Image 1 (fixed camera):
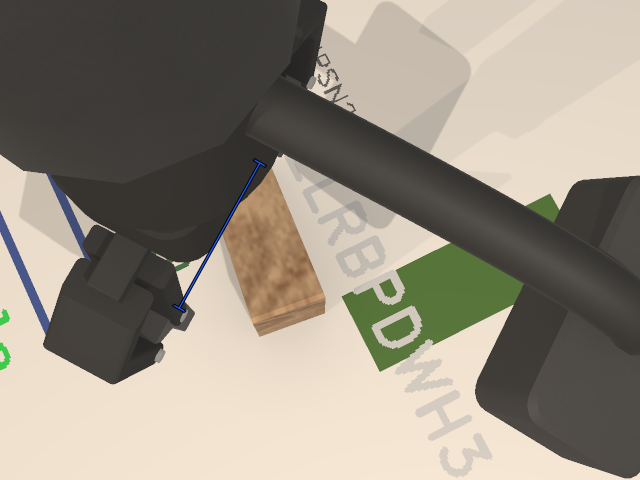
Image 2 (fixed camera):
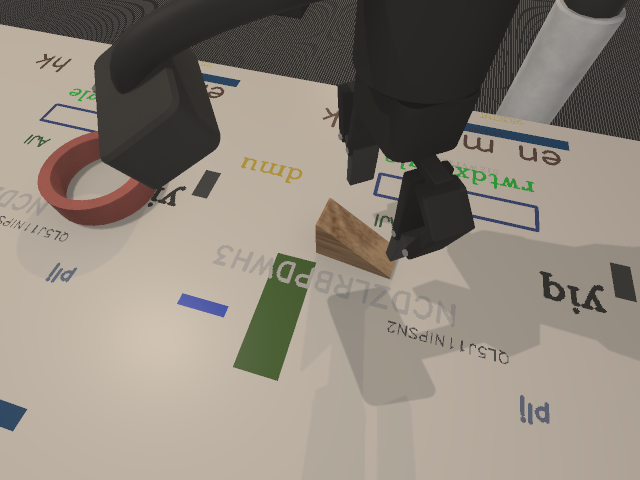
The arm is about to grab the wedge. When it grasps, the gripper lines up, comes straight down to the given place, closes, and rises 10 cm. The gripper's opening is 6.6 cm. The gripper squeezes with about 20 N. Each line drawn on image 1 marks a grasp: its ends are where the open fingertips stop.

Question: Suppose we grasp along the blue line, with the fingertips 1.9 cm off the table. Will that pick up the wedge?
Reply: No
